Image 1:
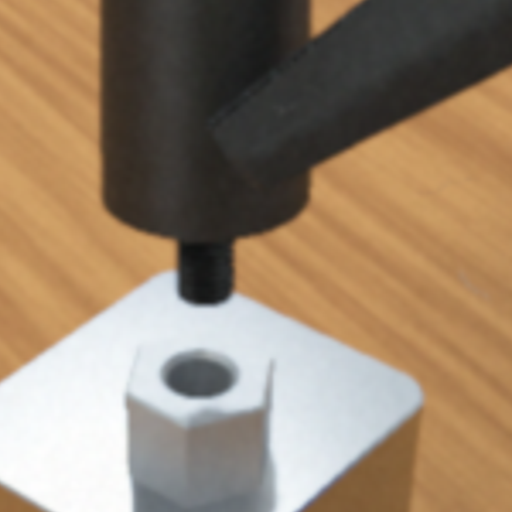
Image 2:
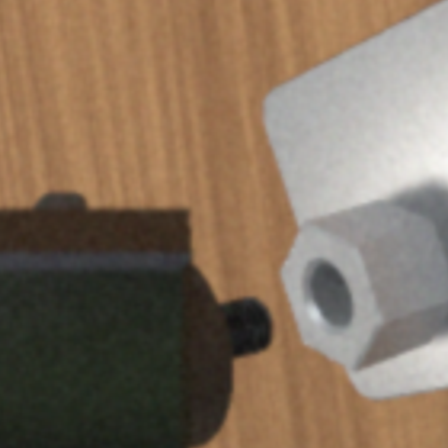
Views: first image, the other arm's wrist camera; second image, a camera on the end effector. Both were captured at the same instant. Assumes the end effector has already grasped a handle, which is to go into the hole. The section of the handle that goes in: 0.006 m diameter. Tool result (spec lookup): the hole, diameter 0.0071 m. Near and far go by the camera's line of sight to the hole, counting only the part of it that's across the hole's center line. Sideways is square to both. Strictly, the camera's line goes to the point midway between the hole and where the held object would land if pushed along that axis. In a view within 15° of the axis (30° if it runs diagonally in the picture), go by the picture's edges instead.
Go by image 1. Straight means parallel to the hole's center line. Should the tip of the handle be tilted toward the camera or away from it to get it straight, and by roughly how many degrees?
Away from the camera, 6°

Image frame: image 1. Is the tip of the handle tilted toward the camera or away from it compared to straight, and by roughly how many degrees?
Toward the camera, 6°
